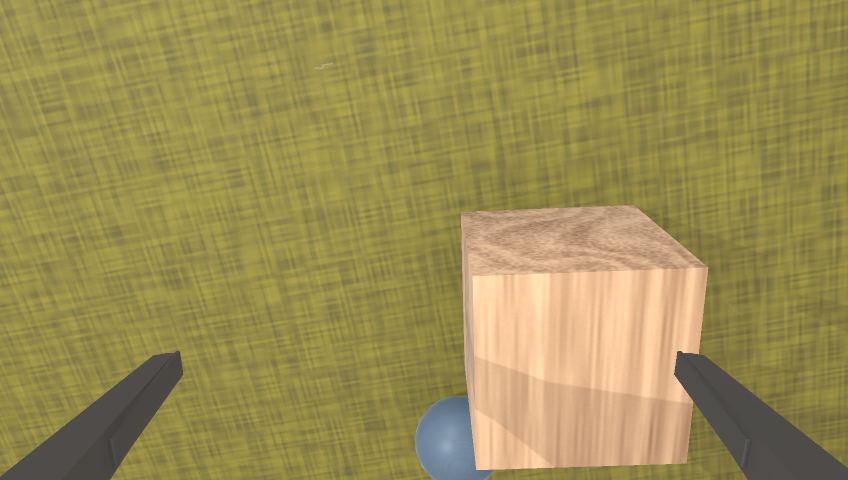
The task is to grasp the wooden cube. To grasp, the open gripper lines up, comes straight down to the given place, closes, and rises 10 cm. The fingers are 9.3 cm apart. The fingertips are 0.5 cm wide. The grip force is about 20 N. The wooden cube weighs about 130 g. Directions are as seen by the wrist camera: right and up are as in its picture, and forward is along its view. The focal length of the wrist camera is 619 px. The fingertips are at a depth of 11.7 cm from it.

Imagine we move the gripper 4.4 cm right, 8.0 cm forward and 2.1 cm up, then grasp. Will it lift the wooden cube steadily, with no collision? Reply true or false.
true

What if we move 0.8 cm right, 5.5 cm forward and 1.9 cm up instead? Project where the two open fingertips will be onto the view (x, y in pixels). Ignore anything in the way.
(288, 256) and (622, 255)

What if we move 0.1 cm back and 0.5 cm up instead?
(179, 335) and (677, 335)

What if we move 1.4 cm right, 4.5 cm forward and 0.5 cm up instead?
(302, 310) and (658, 310)

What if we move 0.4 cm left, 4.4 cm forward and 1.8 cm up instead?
(230, 259) and (589, 258)

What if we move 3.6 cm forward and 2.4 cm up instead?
(238, 238) and (616, 237)

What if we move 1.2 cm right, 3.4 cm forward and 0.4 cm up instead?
(286, 317) and (668, 317)

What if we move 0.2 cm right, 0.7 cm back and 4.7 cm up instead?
(179, 106) and (703, 105)

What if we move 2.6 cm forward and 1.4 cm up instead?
(225, 281) and (629, 281)
